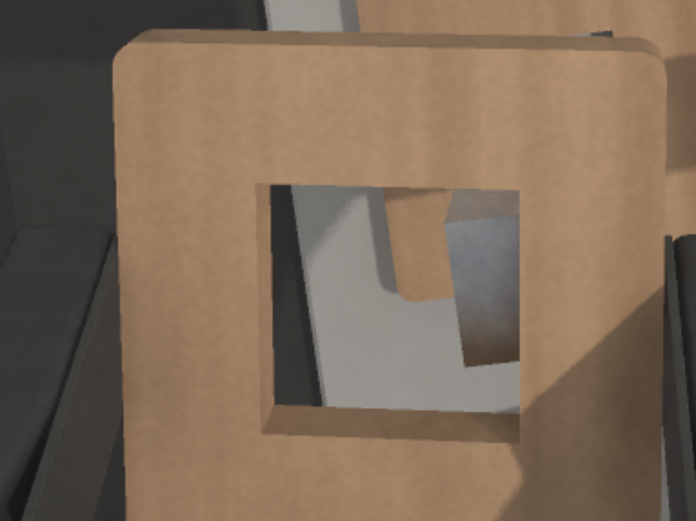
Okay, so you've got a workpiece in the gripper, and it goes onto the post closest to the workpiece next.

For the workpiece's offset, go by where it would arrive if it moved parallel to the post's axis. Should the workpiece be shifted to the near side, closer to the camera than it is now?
No

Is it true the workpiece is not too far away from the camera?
Yes

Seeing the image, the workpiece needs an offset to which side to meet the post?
The right

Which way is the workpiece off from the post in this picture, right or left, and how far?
Left, 11.2 mm

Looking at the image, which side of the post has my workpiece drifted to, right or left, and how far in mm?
Left, 11.2 mm

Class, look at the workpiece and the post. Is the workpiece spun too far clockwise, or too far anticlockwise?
clockwise

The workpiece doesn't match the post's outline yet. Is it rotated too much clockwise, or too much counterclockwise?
It's rotated too much clockwise.

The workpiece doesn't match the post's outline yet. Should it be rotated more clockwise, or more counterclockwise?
It should be rotated more counterclockwise.

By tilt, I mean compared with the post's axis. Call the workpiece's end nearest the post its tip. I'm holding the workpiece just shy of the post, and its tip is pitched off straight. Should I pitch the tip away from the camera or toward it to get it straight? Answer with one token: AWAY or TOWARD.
AWAY
